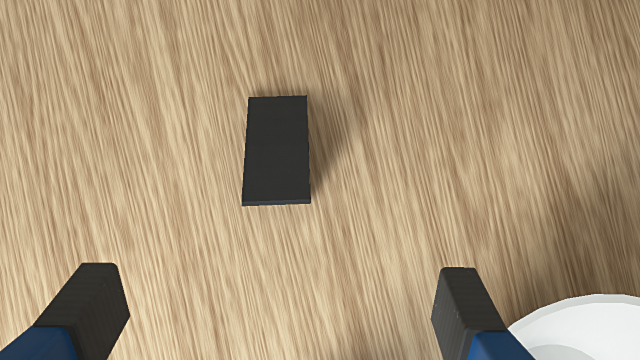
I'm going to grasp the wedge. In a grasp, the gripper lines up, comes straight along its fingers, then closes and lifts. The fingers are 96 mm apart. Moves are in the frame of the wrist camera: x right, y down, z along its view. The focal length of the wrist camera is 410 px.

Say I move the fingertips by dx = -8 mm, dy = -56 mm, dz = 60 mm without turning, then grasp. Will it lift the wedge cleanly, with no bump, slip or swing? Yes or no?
No

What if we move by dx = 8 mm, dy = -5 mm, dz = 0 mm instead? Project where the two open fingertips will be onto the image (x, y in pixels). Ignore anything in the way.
[150, 273] and [460, 277]

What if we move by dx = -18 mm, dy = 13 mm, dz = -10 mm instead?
[45, 345] and [382, 348]

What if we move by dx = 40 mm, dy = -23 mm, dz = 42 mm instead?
[271, 207] and [504, 210]

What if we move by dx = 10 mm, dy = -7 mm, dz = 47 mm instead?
[202, 244] and [428, 247]

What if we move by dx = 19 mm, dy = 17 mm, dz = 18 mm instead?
[204, 324] and [475, 327]

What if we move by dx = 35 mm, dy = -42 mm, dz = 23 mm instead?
[250, 158] and [511, 162]
